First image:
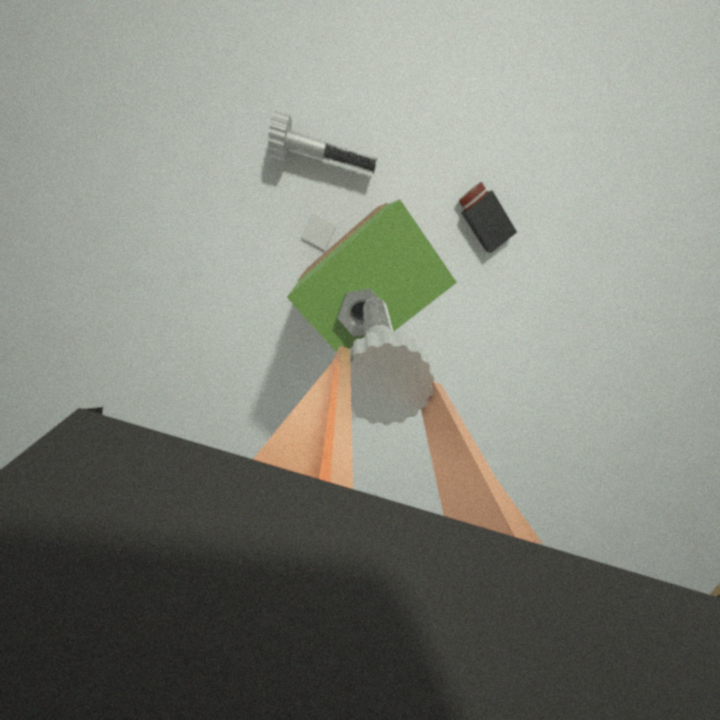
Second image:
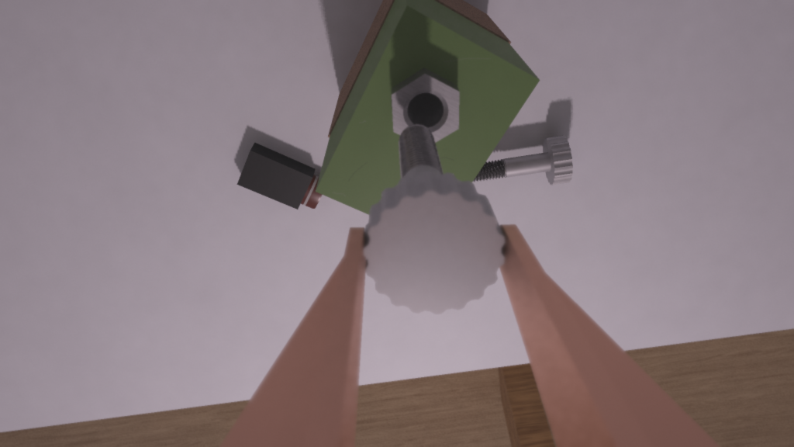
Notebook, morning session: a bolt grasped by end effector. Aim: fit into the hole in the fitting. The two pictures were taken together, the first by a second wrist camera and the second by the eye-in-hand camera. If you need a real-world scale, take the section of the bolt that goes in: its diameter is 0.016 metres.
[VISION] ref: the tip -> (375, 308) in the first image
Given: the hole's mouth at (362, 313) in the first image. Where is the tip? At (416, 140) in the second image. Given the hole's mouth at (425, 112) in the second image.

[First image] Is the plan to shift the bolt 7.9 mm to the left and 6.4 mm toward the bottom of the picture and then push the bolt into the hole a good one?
No. Swing the bolt's rear end 2 deg to the right and 5 deg toward the top of the picture, pivoting on its tip. Then make that move, and guide it straight in.
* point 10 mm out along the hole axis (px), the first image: (363, 317)
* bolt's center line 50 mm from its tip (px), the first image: (379, 337)
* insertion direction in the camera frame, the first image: [-0.06, -0.38, 0.92]
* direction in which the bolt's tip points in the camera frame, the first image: [-0.02, -0.45, 0.89]
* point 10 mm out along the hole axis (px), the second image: (427, 120)
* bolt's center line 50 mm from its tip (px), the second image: (423, 183)
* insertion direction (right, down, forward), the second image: [-0.02, -0.53, 0.85]
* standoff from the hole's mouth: 11.9 mm
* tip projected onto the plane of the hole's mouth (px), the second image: (415, 131)
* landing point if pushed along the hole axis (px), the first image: (373, 304)
